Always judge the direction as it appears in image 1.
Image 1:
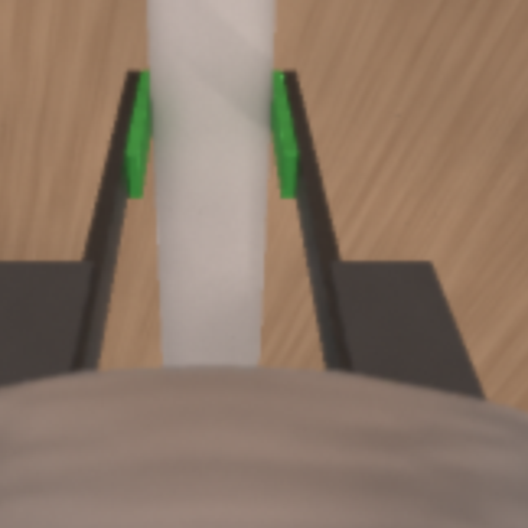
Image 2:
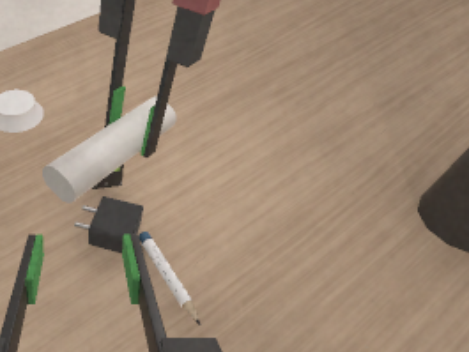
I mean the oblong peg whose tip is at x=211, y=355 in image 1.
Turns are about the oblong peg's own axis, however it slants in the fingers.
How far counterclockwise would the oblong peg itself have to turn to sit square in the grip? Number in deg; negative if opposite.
-20
